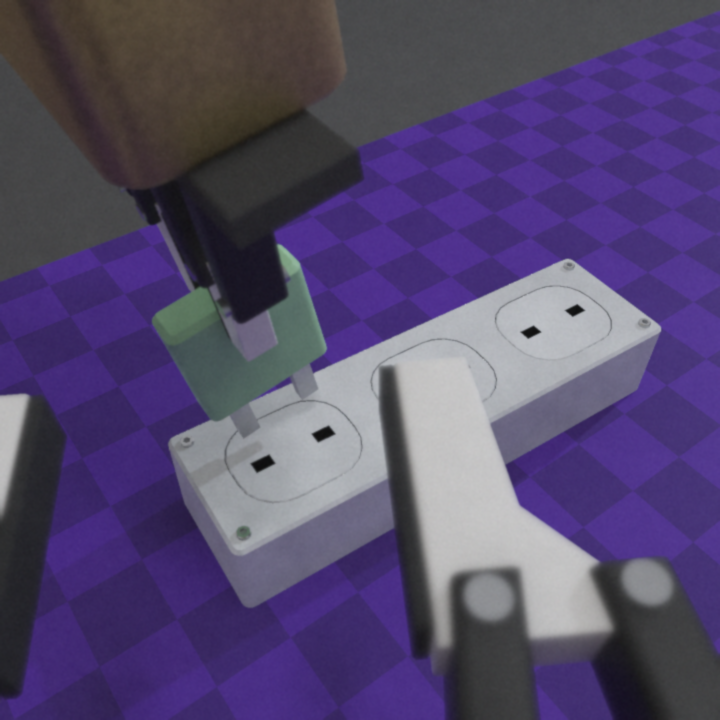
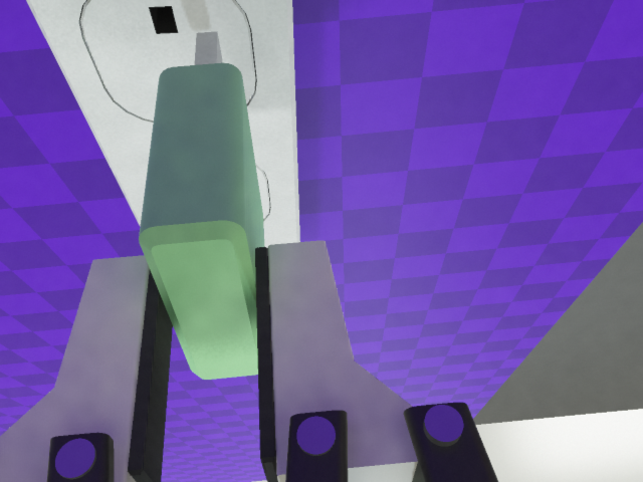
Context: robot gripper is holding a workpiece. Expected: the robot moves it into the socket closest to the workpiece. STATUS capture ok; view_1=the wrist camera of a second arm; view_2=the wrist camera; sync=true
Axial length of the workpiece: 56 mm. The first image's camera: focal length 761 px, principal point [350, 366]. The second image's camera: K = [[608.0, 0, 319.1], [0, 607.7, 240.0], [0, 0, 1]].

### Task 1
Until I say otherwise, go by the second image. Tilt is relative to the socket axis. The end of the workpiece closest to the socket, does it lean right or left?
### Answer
It leans right.
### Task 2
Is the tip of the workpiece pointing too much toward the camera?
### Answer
No
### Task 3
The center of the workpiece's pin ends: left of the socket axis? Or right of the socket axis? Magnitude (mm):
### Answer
9 mm right
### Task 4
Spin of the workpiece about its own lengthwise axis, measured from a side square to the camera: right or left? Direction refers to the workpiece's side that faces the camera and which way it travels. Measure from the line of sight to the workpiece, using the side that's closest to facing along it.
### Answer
Left
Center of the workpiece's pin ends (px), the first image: [278, 410]
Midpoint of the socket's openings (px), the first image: [293, 448]
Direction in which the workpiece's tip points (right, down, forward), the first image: [0.18, 0.60, 0.78]
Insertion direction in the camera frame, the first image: [0.00, 0.69, 0.72]
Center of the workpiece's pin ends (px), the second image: [218, 91]
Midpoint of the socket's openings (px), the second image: [174, 60]
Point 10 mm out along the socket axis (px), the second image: [173, 96]
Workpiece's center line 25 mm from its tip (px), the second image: [217, 174]
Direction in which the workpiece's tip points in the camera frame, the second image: [-0.09, -0.76, 0.64]
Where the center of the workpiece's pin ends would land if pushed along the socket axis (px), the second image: [218, 60]
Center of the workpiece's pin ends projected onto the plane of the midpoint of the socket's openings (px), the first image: [280, 428]
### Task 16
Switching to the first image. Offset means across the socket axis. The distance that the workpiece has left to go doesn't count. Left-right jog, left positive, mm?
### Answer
-4 mm
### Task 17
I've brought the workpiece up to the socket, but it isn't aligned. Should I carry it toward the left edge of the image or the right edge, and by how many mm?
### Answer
The right edge, 4 mm
